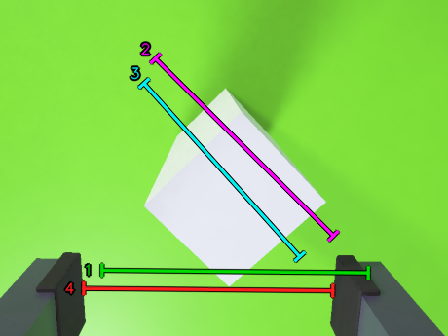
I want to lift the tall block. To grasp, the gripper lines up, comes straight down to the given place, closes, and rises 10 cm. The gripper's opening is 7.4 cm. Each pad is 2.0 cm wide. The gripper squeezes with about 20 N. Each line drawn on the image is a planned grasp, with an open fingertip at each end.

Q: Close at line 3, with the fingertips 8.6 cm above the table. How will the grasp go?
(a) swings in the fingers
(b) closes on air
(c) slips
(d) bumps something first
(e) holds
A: e
